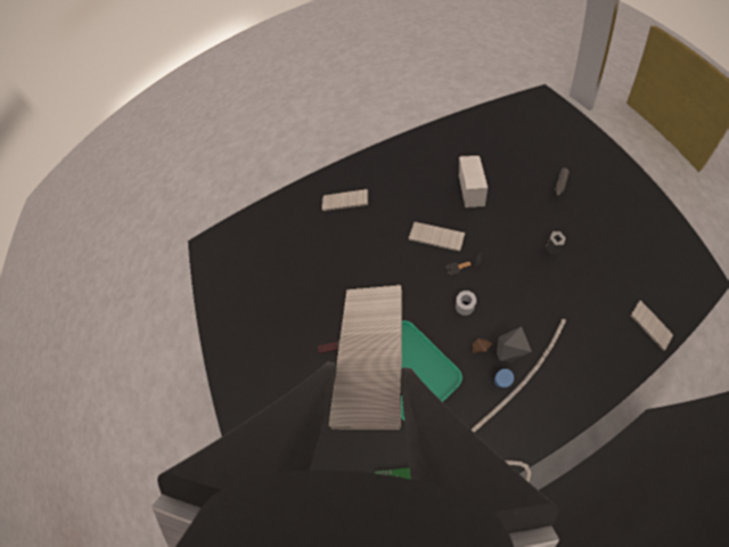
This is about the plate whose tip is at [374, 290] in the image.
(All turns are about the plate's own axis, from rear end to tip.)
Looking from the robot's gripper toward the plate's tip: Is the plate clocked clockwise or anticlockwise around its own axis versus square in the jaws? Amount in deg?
13 deg anticlockwise

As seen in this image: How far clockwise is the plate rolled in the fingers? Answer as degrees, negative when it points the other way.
-13

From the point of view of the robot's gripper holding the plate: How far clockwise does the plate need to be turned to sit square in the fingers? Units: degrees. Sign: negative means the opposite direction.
13

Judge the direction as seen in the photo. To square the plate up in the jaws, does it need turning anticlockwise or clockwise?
Clockwise
